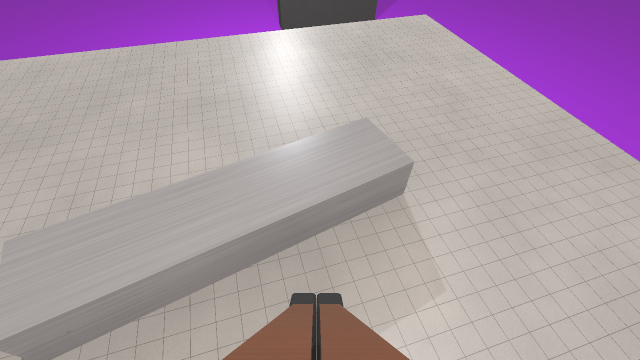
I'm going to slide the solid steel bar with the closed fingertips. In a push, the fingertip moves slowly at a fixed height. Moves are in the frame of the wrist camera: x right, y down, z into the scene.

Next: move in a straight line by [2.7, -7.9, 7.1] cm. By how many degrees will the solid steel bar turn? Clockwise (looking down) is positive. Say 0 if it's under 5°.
-25
